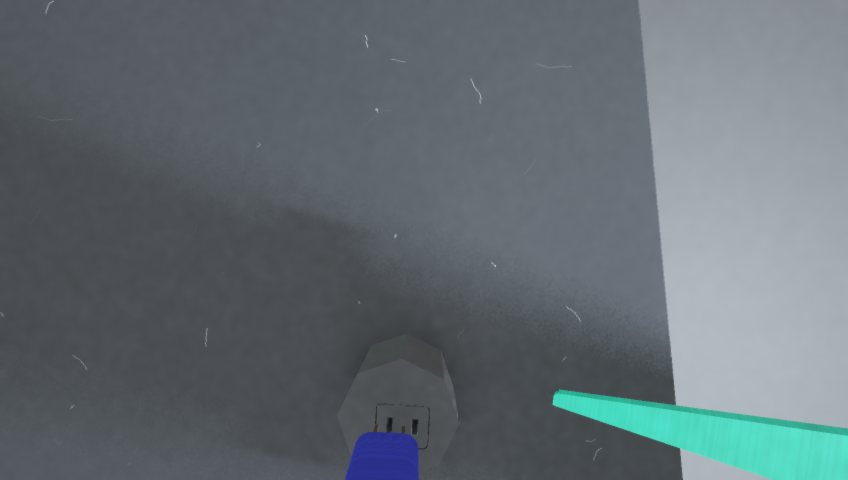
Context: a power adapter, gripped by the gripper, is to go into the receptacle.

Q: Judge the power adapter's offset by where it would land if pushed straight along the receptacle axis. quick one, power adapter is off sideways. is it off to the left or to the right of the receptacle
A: to the left

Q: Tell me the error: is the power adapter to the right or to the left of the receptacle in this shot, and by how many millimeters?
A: To the left, 5.5 millimeters

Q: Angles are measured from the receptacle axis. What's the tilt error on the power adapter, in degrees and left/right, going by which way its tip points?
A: 2° left

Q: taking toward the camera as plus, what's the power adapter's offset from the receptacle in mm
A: +1.1 mm

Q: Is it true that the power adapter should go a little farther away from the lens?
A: Yes
